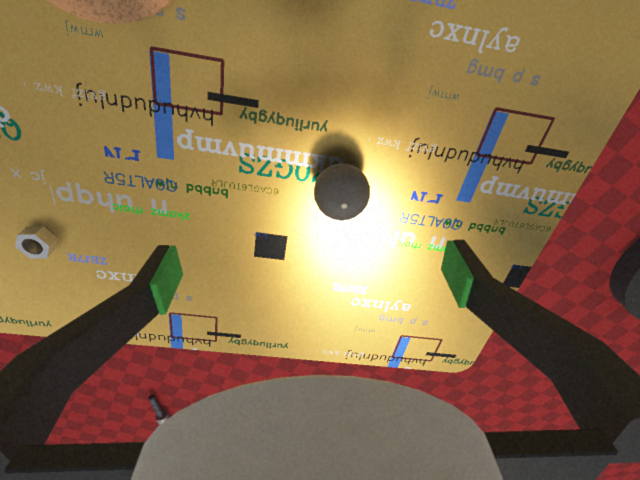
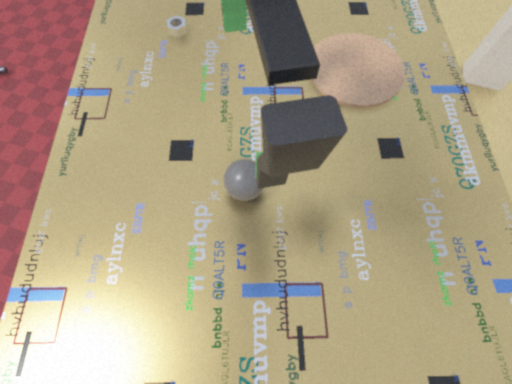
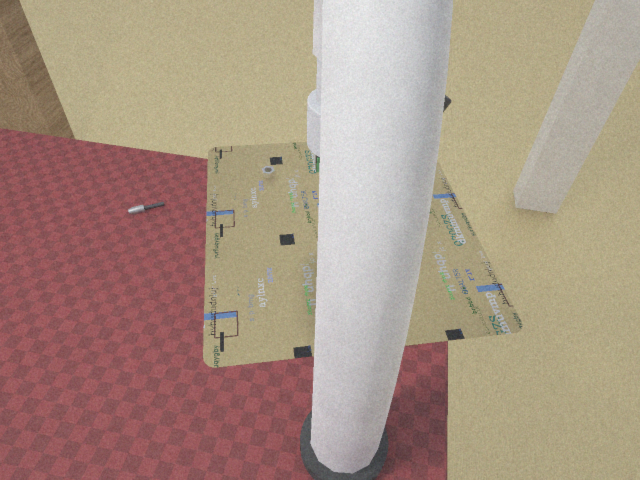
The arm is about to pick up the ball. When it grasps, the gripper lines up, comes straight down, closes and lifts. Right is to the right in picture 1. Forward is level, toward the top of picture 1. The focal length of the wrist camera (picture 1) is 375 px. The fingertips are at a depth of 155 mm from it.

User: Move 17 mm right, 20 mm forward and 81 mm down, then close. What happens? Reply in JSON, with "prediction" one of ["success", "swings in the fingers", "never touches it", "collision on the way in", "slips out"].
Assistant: {"prediction": "never touches it"}

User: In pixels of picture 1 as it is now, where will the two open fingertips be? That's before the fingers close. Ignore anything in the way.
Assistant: [244, 144] and [436, 142]

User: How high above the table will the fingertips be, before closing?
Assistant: 13 mm
